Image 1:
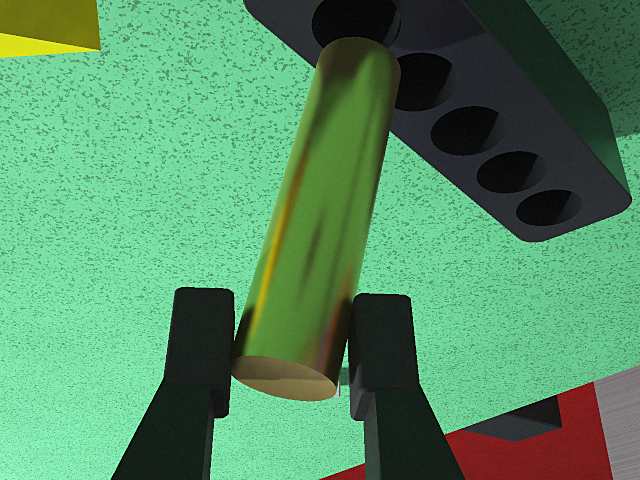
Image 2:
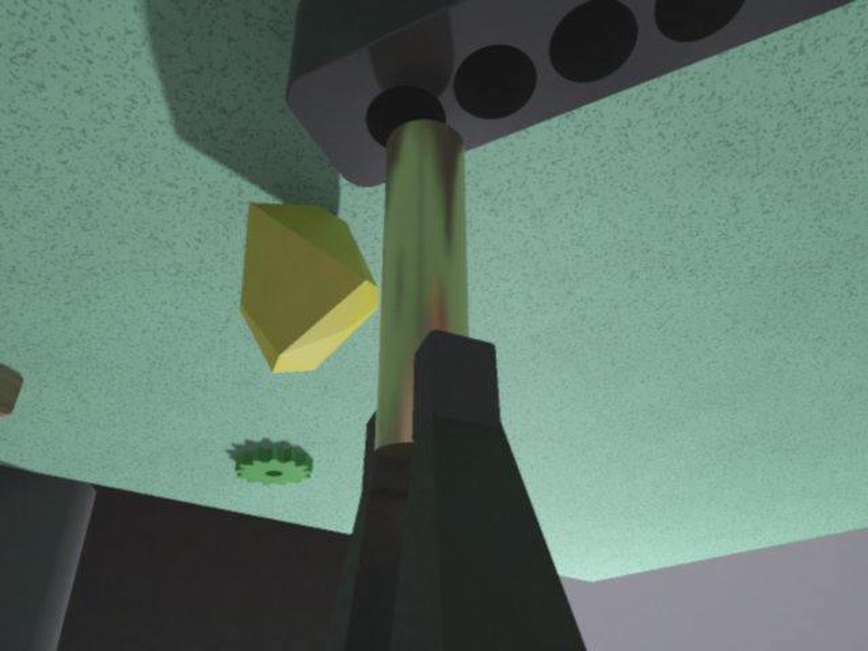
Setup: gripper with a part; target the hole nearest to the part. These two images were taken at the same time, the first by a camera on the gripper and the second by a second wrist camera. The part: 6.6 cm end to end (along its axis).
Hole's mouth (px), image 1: (356, 25)
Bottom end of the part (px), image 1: (359, 70)
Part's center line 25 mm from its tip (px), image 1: (334, 166)
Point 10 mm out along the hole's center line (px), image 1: (356, 60)
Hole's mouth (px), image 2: (406, 121)
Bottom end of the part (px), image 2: (425, 147)
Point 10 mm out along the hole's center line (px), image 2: (407, 151)
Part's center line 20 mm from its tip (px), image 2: (425, 225)
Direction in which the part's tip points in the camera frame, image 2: [-0.01, -0.92, 0.39]
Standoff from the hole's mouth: 8.4 mm
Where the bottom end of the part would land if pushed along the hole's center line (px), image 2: (424, 122)
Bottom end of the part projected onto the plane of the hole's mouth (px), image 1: (358, 41)
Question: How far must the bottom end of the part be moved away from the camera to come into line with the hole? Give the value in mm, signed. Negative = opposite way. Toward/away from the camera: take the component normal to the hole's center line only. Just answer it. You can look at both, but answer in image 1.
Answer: -4.0
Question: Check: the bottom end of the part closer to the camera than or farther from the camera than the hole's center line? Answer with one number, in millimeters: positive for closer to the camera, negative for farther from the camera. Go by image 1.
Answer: -4.0
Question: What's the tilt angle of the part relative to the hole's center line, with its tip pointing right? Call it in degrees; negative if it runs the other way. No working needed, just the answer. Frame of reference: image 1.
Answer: +11
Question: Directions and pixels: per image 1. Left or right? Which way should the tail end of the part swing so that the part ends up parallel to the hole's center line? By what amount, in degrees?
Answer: 11° right
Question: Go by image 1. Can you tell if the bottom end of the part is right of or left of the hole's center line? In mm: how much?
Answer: 0.5 mm right
